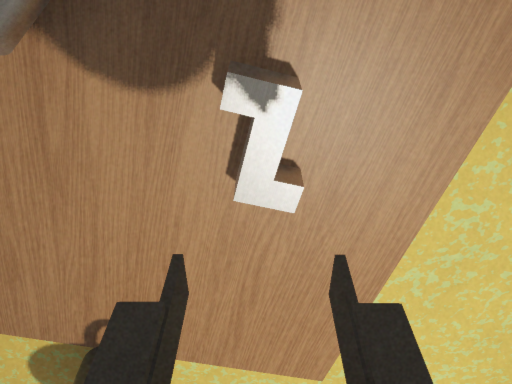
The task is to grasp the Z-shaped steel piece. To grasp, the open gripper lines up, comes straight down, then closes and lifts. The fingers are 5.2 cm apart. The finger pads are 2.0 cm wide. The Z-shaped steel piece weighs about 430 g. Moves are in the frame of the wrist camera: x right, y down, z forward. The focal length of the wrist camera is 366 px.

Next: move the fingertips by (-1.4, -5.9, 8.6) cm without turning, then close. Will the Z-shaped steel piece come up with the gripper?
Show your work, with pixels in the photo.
Open fingertips: (190, 141) and (277, 141)
Their height above the table: 1.3 cm
Way in: a finger hits the Z-shaped steel piece at (282, 150).
Answer: No
